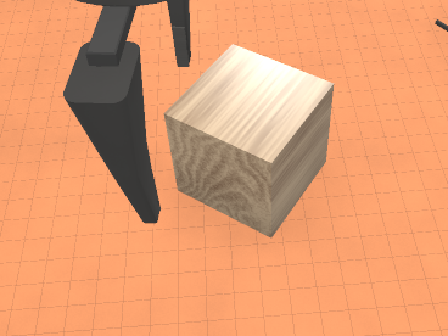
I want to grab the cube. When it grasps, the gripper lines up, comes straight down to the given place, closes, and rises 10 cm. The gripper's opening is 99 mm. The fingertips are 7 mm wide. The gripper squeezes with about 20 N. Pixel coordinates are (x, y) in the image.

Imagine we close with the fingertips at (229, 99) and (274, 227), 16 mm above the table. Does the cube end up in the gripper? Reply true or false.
true
